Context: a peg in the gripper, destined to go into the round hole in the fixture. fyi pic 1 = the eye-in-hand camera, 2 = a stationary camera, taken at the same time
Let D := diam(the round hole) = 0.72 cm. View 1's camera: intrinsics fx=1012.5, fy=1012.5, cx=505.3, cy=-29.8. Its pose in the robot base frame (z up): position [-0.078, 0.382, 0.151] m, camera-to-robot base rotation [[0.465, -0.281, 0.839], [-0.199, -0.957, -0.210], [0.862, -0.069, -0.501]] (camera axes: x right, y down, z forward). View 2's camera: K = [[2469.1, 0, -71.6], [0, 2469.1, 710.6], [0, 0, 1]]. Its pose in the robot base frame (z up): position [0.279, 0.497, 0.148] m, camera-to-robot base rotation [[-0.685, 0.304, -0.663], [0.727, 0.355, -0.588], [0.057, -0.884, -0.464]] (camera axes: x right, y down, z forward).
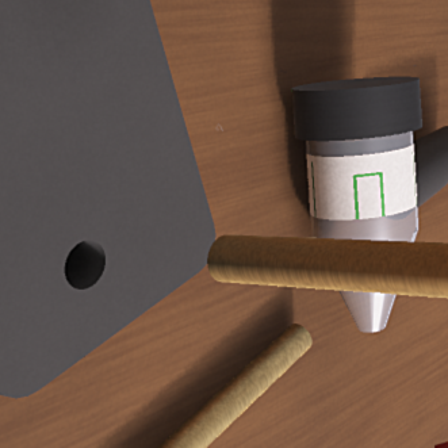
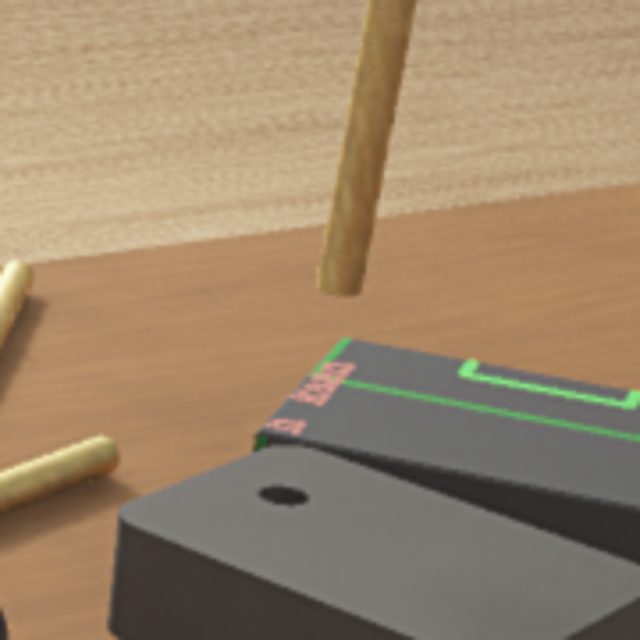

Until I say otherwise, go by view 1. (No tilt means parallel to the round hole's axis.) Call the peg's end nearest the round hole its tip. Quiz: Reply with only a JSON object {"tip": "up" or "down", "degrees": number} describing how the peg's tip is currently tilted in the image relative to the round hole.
{"tip": "down", "degrees": 2}
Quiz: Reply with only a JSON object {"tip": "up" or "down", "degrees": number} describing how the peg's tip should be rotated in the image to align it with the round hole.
{"tip": "up", "degrees": 2}
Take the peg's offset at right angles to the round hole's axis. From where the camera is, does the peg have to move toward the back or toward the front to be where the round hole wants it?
back
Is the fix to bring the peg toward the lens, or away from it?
Away from the lens, 2.7 mm.
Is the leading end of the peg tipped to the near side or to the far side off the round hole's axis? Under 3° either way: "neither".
neither
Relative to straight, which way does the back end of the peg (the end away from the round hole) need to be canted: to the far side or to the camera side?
Far side
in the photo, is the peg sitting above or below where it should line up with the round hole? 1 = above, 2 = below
1
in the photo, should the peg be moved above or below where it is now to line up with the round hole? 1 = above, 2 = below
2
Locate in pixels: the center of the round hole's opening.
[85, 264]
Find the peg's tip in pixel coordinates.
[224, 258]
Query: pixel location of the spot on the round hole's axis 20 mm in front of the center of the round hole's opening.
[178, 275]
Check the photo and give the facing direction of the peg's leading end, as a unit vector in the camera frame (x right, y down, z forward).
[-0.85, 0.11, 0.52]
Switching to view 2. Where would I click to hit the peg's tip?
[338, 289]
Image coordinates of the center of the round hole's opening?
[283, 495]
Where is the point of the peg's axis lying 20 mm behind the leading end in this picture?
[366, 141]
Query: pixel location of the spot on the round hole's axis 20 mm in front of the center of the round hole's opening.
[302, 359]
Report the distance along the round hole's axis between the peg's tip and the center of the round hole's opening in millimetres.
30.8 mm
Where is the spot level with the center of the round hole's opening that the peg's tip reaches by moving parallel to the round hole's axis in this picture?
[309, 503]
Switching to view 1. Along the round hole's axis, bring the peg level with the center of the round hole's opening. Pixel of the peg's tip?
[74, 243]
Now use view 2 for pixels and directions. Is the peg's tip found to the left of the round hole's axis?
No
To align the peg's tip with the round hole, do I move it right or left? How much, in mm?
Left, 3.6 mm
